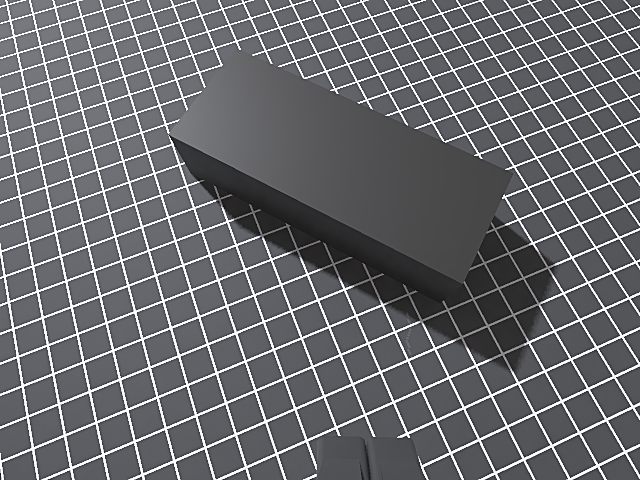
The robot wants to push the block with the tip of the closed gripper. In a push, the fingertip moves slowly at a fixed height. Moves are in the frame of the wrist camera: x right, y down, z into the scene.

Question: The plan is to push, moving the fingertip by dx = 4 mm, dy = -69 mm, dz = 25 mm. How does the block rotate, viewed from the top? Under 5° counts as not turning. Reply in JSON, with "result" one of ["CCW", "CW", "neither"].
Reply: {"result": "CCW"}

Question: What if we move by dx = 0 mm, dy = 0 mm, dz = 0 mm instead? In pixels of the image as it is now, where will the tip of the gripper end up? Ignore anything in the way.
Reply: [366, 468]

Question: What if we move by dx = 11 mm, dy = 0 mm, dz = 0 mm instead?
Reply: [413, 469]

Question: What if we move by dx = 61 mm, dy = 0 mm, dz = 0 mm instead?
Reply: [623, 468]
